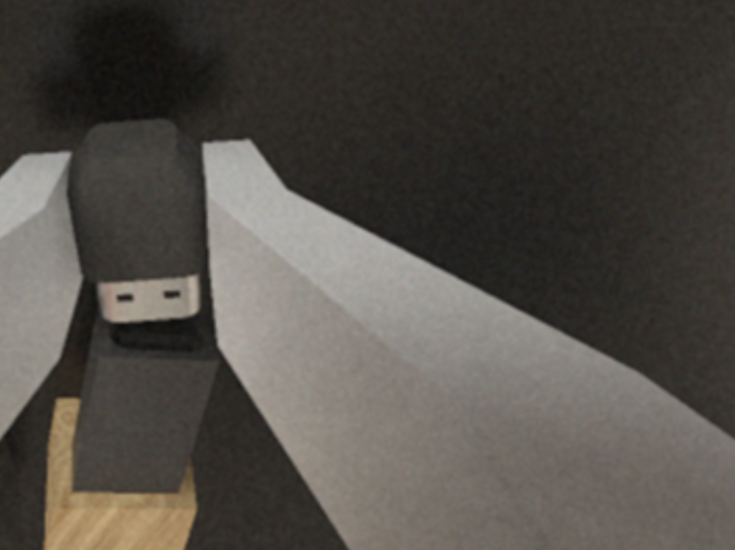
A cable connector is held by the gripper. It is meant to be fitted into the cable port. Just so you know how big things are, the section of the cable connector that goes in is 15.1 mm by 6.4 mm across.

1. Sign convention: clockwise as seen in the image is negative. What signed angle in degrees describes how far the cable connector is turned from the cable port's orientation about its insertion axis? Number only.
-3
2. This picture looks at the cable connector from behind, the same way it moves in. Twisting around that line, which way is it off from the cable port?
Clockwise.
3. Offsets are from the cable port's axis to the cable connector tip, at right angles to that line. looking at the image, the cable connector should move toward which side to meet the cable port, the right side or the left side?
the right side
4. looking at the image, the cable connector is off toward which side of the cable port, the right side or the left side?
the left side
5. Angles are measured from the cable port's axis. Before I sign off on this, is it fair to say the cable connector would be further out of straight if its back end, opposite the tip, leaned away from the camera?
No
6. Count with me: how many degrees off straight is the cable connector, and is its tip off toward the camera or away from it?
7 degrees, away from the camera.
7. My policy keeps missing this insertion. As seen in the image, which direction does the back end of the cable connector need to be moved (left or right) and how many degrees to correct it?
Right, 13 degrees
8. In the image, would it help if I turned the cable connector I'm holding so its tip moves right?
No
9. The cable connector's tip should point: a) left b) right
a
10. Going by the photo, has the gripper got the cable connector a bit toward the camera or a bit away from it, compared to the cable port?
A bit toward the camera, 3.4 mm.
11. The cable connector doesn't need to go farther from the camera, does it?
Yes, it does.
